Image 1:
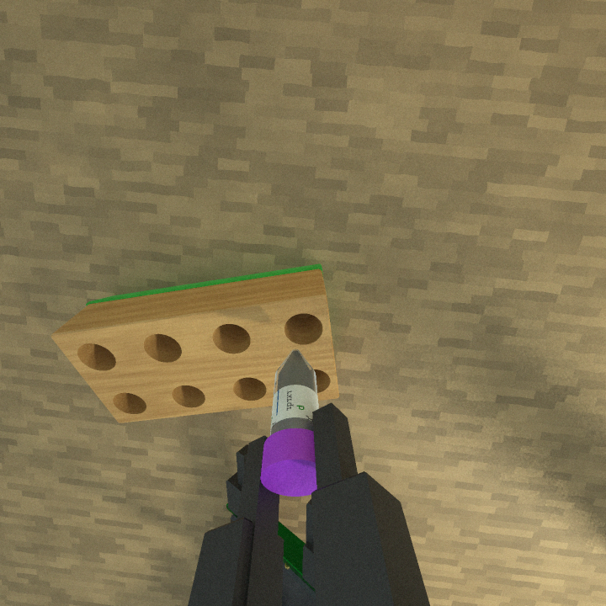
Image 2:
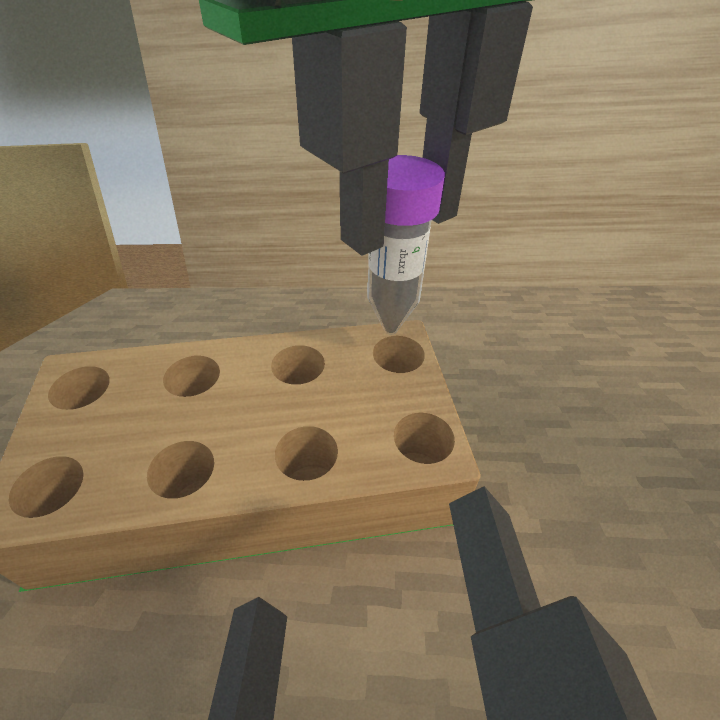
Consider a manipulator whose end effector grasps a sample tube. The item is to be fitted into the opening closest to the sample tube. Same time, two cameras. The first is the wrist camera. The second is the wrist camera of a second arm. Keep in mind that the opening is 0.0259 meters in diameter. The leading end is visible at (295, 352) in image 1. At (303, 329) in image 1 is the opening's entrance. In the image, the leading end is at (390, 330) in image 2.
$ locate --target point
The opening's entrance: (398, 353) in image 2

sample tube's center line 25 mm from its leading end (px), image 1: (295, 382)
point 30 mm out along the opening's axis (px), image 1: (304, 360)
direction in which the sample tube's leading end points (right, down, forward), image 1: [0.00, -0.52, 0.85]
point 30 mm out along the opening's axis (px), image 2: (403, 307)
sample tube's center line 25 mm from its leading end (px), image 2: (394, 287)
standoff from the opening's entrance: 19 mm
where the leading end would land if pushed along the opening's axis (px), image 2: (388, 358)
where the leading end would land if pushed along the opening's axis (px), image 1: (295, 334)
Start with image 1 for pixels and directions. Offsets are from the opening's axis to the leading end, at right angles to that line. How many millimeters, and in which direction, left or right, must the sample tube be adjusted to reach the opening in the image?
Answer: 6 mm, right
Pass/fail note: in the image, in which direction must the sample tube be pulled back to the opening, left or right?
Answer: Right
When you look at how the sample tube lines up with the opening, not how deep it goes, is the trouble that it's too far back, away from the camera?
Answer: Yes
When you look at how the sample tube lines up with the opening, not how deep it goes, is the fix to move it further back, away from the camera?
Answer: No
